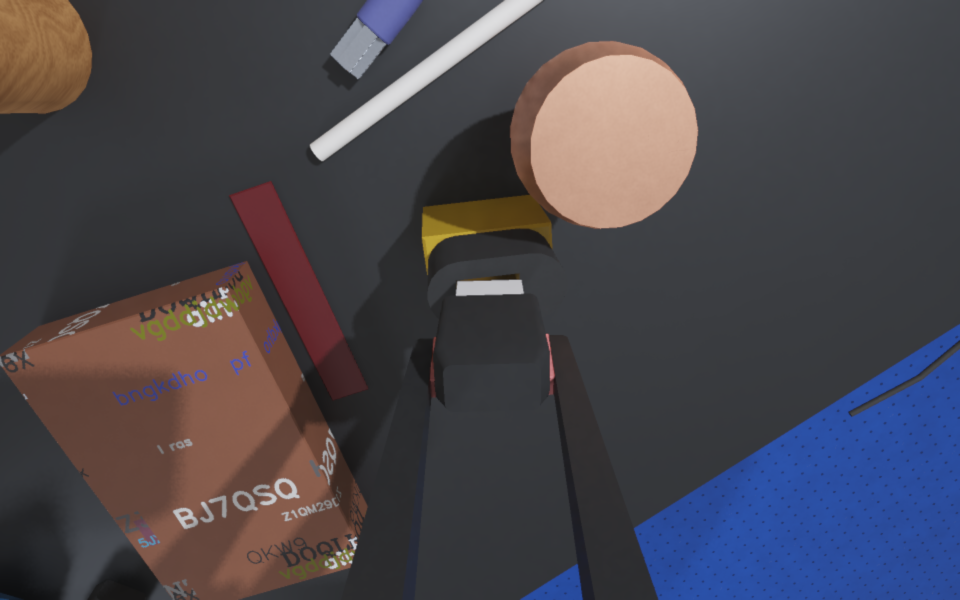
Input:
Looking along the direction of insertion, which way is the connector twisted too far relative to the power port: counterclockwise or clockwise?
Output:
clockwise
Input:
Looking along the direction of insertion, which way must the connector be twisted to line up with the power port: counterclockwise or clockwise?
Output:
counterclockwise
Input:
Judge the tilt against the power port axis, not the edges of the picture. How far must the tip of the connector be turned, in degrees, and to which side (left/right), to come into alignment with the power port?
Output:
4 degrees, left
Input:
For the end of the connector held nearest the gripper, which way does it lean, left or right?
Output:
left
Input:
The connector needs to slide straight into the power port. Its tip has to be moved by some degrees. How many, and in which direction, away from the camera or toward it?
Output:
3 degrees, toward the camera.
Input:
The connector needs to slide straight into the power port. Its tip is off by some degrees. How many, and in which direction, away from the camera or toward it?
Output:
3 degrees, away from the camera.
